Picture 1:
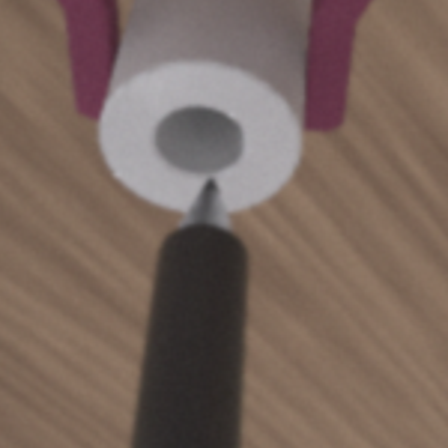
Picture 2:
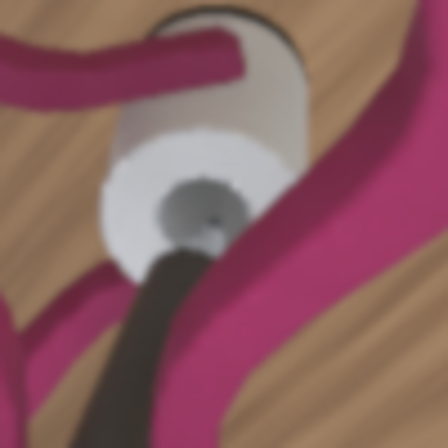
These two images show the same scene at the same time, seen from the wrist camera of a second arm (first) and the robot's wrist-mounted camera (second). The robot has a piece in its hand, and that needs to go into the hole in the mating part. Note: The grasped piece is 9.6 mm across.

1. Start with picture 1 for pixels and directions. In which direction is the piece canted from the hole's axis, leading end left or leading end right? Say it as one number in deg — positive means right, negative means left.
-1
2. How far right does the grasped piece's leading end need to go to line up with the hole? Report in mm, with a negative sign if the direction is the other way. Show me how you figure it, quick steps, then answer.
Leading end at (211, 180), hole at (199, 144)
Gap along the axis ≈ 4.0 mm
Pushed straight in, it lands at (214, 157)
Its miss has a component of 17.1 px right
Scale that way ≈ 8.65 px/mm
Offset = 17.1 / 8.65 = 2.0 mm
=> -2.0
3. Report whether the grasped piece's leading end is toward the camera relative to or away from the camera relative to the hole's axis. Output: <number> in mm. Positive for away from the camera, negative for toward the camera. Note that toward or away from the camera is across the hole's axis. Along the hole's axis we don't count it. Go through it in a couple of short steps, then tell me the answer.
Picture 1: leading end at (211, 180), hole at (199, 144)
Picture 2: leading end at (216, 220), hole at (203, 219)
Let g be the gap along the axis, d the offset away from picture 1's camera, and s the offset to the right in picture 1
s ≈ 2.0 mm
In picture 1 it looks 4.0 mm out along the axis: 0.66 g + 0.75 d - 0.01 s = 4.0
In picture 2 it looks 1.5 mm across the axis (right is positive): 0.99 d - 0.17 s = 1.5
Solving: g = 4.0 mm, d = 1.9 mm
=> 1.9
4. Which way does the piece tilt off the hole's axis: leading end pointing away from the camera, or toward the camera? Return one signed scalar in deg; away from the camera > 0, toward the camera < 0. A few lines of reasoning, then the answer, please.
Leading end at (211, 180)
30 mm back along its center line: (193, 363)
If it were straight, that would be at (183, 394)
The difference has a component of 28.6 px toward the camera
At about 6.3 px/mm, that's 28.6 / 6.3 = 4.5 mm
Its back end leans asin(4.5 / 30) = 9° that way, so its leading end points away from the camera
=> 9
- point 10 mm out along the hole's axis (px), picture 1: (190, 203)
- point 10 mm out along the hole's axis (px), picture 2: (198, 263)
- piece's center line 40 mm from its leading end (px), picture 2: (132, 426)
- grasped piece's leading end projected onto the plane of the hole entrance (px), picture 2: (217, 203)
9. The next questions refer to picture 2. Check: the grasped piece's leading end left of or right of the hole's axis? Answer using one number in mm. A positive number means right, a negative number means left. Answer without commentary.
1.5
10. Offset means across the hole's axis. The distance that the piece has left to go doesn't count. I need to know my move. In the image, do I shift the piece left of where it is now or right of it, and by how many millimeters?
Left of it, 1.5 mm
